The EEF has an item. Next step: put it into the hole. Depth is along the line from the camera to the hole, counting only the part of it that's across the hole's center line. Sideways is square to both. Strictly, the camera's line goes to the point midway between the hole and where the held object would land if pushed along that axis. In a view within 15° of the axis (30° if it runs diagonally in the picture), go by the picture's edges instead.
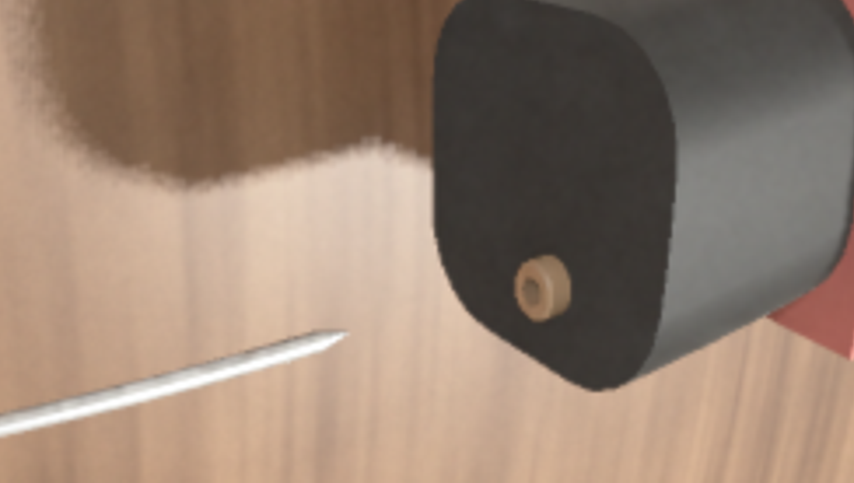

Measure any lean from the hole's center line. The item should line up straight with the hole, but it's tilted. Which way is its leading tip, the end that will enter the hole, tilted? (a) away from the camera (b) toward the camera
b
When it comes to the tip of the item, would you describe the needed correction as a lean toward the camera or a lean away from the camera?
Away
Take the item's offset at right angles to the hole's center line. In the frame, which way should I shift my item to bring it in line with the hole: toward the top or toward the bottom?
bottom
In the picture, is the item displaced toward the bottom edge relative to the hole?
No
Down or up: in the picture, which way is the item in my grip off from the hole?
up
